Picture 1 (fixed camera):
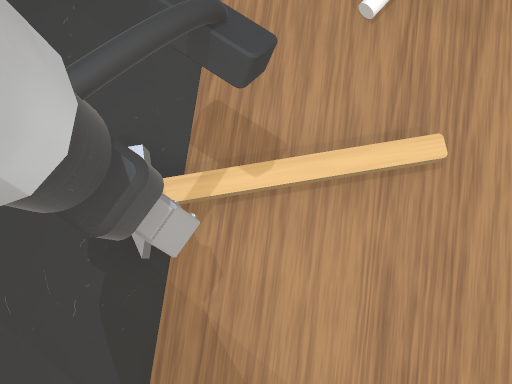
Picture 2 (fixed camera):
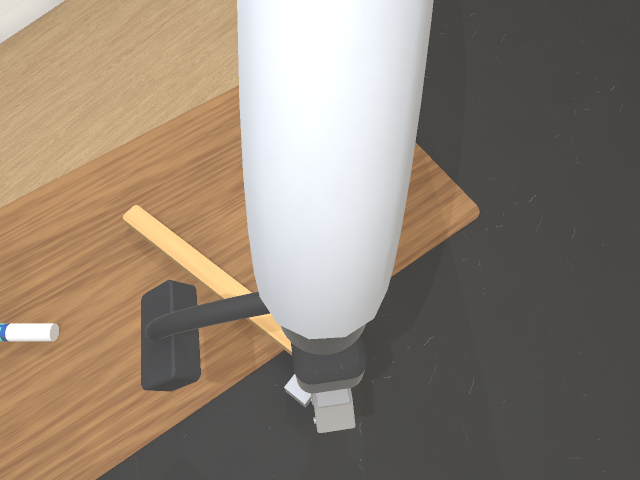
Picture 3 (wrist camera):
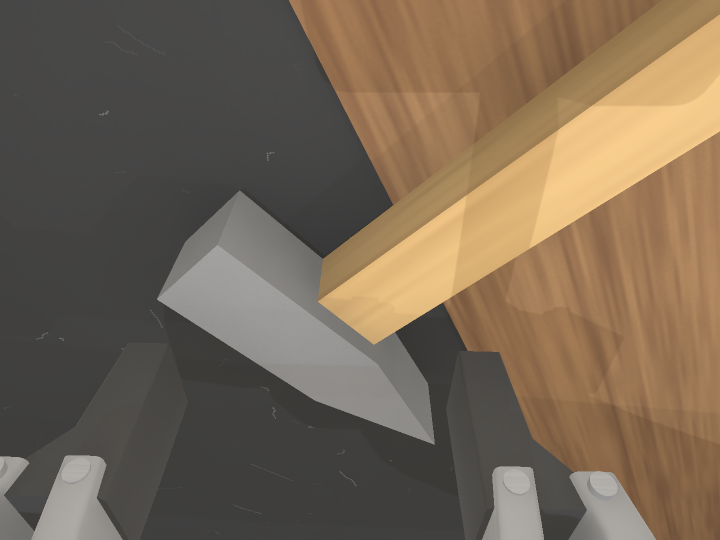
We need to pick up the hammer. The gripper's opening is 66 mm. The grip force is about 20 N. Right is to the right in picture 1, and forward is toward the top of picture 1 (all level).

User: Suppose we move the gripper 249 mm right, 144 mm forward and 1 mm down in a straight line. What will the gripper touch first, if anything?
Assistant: Nothing
